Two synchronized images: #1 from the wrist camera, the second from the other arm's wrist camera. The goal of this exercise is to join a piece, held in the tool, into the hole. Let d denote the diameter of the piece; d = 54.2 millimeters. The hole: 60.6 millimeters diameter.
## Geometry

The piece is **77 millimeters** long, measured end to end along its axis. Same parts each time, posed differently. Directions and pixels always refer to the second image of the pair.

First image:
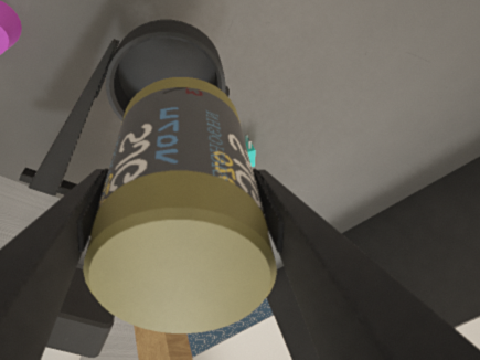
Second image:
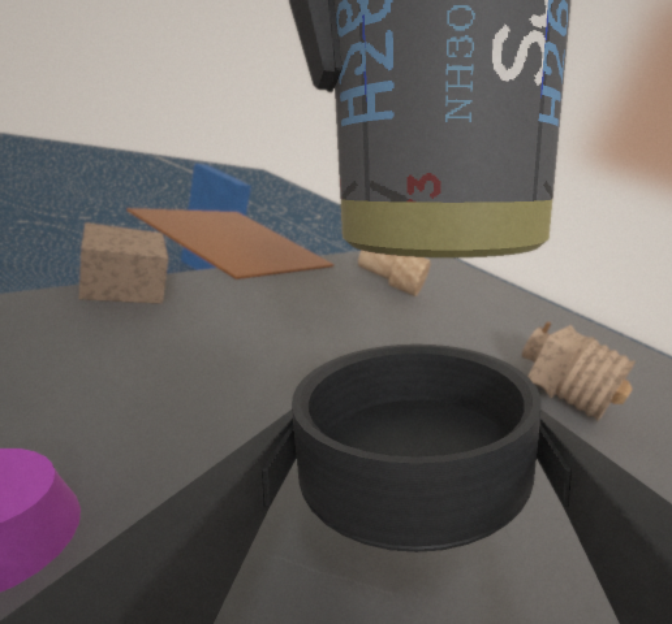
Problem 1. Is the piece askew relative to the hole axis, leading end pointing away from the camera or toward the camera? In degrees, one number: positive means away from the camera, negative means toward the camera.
0

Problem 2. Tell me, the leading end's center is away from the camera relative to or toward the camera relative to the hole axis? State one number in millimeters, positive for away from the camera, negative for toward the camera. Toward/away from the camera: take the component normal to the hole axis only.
5.3

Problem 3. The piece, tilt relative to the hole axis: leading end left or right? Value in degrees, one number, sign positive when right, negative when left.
0

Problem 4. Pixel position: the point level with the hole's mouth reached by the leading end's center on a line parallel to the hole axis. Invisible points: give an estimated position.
(441, 379)

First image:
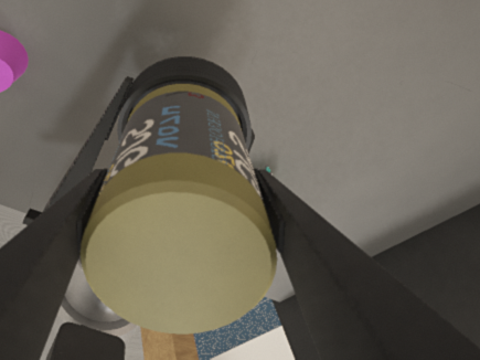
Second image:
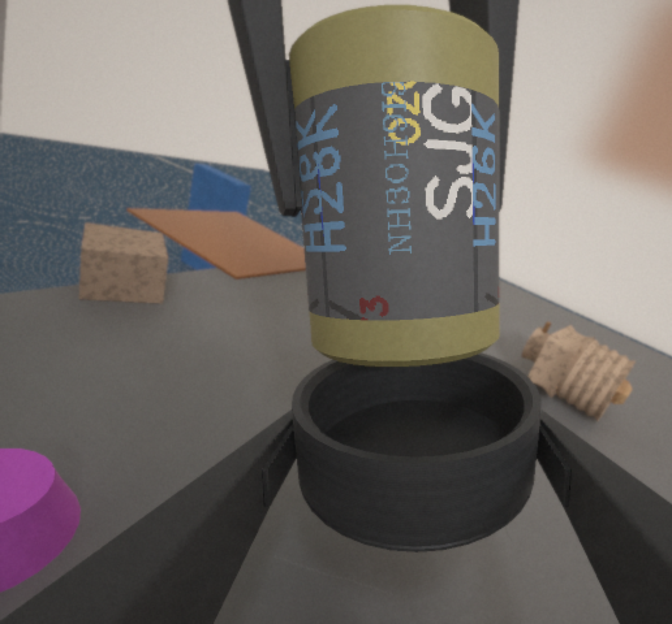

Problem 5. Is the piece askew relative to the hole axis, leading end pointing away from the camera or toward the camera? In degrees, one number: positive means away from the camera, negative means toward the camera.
-7

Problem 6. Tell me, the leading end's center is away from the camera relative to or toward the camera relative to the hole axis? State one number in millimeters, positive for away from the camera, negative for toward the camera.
7.0

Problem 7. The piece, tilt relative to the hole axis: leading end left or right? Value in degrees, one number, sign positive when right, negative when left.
2

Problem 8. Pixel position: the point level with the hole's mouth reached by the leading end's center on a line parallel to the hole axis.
(406, 376)

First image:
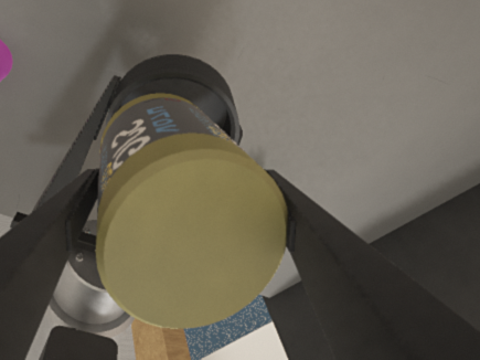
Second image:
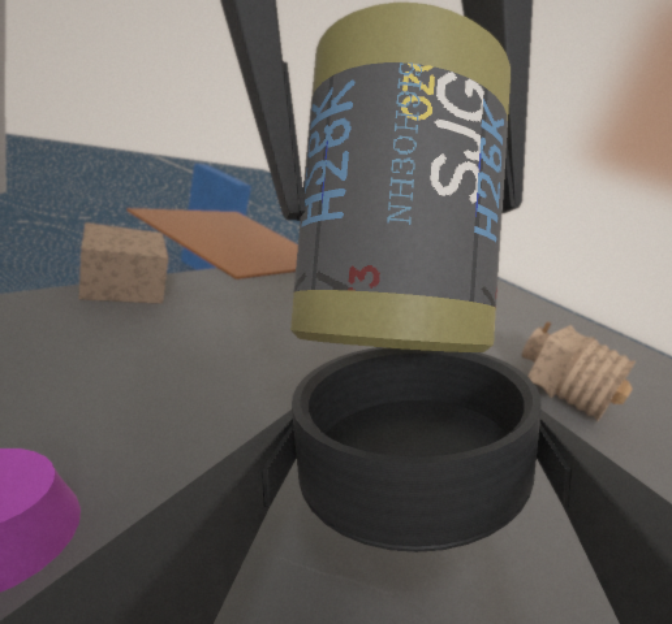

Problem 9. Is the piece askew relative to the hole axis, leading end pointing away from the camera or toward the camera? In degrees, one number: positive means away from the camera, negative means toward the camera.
-19

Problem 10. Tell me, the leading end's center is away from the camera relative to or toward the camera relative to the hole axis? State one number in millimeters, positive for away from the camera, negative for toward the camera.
-1.6

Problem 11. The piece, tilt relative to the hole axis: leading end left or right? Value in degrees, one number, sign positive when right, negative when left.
-5

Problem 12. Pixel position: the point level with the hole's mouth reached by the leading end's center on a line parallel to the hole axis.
(393, 390)

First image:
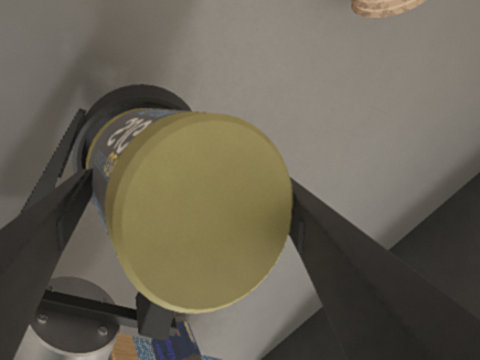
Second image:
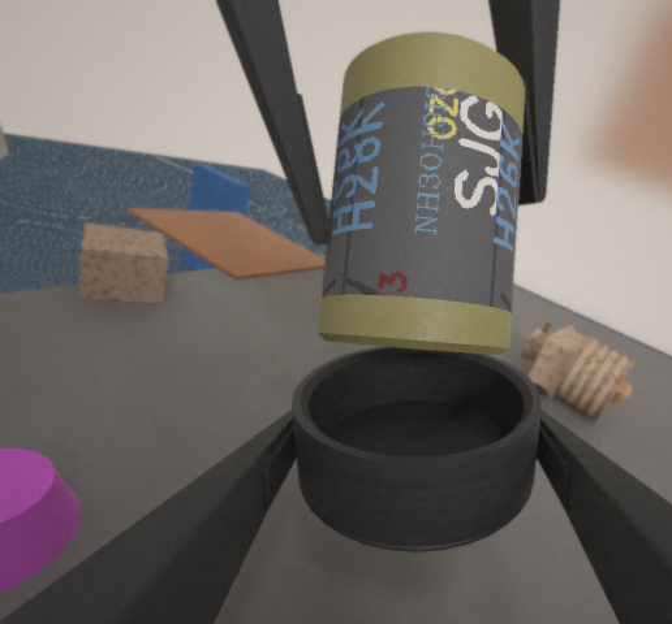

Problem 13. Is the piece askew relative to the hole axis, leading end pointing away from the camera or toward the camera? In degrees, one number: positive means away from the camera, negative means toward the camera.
-21

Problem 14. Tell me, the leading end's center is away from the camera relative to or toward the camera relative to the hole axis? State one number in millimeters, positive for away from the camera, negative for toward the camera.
3.9

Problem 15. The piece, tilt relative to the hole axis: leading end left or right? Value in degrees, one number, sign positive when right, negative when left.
-5

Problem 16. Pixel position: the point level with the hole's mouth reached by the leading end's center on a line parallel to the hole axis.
(413, 381)

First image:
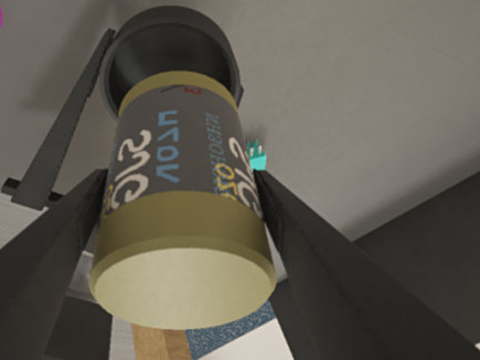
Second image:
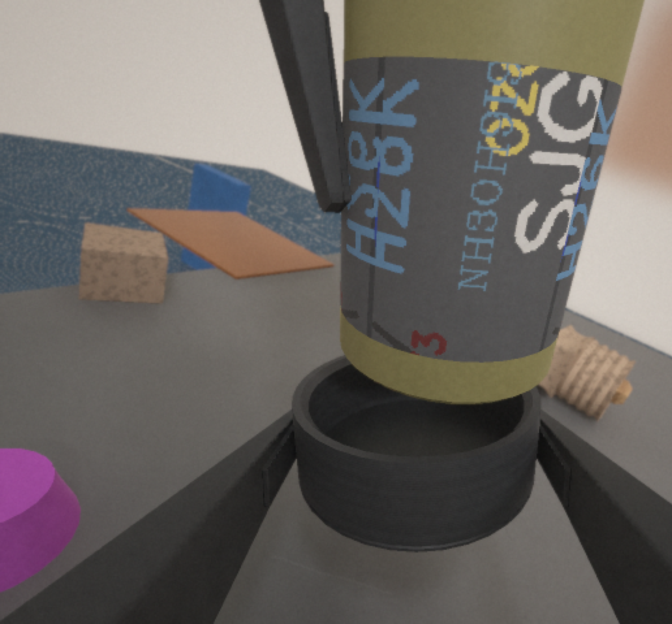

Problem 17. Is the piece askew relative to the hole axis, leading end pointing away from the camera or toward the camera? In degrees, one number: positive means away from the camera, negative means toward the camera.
8

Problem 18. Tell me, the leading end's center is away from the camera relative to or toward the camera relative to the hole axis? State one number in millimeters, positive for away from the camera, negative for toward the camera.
-5.3

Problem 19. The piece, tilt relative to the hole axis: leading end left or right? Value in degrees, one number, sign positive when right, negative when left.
-5

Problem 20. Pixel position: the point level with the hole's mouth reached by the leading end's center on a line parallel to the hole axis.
(442, 396)
